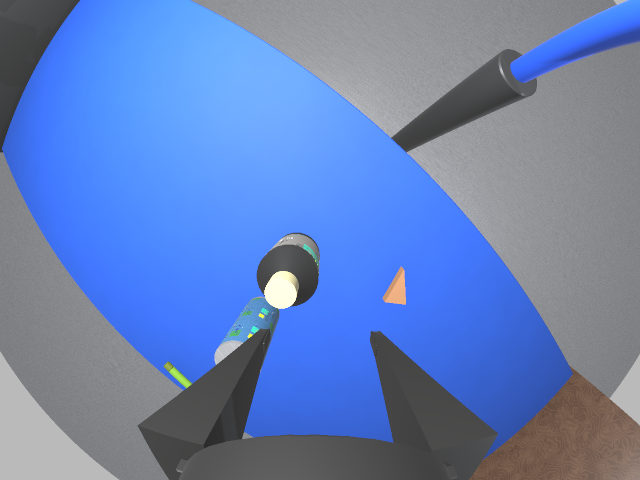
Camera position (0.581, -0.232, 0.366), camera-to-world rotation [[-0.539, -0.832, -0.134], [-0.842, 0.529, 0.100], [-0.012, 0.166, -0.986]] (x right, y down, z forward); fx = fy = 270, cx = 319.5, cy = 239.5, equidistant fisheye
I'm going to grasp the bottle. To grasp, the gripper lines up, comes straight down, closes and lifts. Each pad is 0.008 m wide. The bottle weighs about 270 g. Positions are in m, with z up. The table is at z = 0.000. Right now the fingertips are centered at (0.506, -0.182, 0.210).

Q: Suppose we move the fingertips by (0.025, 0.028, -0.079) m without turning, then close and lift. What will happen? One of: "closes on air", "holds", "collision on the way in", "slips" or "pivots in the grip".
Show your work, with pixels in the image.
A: Open fingertips: (247, 285) and (316, 288)
Their height above the table: 0.131 m
Way in: clear.
The fingers overlap it by 0.019 m from their tips.
Width at the pads: 0.027 m
Once gripped, the pads press on it head-on.
Weight: about 270 g
Center of mass: (291, 266), 0.001 m horizontally from the middle of where it's gripped
The pads can hold that.
Answer: holds

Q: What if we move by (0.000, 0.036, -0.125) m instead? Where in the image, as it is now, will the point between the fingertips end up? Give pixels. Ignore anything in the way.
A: (294, 294)

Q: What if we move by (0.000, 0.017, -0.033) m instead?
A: (302, 324)
